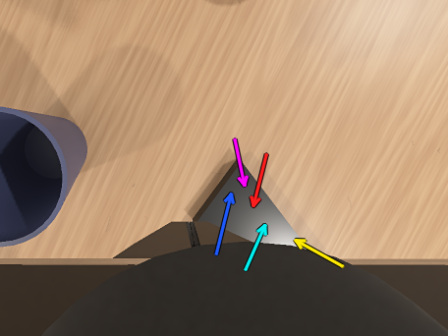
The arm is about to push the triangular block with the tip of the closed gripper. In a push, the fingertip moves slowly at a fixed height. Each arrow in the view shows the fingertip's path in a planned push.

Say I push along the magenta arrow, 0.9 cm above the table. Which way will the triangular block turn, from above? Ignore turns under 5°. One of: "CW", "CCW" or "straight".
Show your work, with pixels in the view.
The push goes from (234, 139) to (244, 185).
In the view, it goes mostly down.
The center of mass is at (251, 216).
The push's line passes through the center of mass.
Pushing down, through the center of mass, slides it with almost no turn.
Answer: straight
